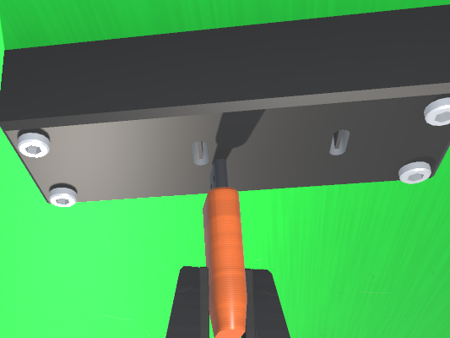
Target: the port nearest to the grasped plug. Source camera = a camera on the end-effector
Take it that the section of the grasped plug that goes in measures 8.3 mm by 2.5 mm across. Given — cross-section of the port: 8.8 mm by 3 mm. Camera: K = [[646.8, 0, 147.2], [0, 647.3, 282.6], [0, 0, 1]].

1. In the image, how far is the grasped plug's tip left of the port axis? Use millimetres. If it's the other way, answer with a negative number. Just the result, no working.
-3
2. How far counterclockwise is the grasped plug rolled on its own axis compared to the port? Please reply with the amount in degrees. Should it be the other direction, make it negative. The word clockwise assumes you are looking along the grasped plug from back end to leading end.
-11
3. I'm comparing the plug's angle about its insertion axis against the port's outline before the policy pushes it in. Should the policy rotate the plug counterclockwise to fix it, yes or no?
Yes.
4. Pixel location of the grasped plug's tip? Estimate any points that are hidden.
[217, 167]
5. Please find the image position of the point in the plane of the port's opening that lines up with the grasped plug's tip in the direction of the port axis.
[217, 161]
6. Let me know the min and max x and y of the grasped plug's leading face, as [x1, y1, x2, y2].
[209, 157, 226, 177]
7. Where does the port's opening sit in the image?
[200, 153]
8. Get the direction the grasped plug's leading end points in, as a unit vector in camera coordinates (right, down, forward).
[-0.03, -0.95, 0.30]
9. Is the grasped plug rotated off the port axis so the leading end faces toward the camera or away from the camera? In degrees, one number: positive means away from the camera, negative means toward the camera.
-3
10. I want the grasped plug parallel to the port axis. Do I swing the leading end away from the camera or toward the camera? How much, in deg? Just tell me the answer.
away, 3 degrees
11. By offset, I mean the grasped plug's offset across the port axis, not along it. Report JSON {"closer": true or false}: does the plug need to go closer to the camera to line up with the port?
{"closer": true}
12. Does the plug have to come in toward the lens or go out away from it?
in
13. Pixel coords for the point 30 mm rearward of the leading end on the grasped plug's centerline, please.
[227, 311]
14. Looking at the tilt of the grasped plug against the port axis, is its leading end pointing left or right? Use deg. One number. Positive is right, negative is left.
-1
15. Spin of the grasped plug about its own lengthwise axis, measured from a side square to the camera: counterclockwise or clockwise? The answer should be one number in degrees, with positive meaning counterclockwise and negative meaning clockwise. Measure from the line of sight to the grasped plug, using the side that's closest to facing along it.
-11
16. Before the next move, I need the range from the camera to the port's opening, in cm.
13.2 cm
